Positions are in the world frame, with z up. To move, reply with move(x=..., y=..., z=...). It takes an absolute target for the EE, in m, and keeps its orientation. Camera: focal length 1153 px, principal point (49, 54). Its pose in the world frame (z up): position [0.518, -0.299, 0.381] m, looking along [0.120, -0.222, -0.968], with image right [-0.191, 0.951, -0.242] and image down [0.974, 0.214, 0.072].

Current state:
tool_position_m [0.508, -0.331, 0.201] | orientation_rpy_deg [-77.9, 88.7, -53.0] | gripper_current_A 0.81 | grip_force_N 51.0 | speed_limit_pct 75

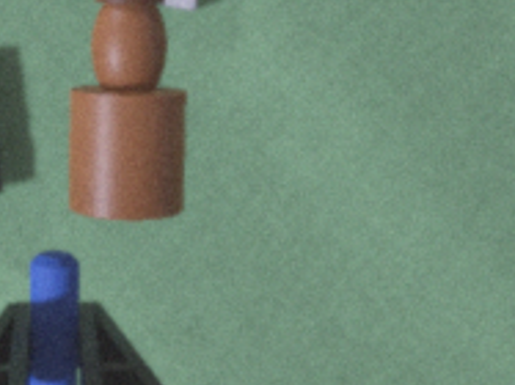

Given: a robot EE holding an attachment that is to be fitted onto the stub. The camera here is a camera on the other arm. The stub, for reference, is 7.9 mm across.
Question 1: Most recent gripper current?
0.81 A
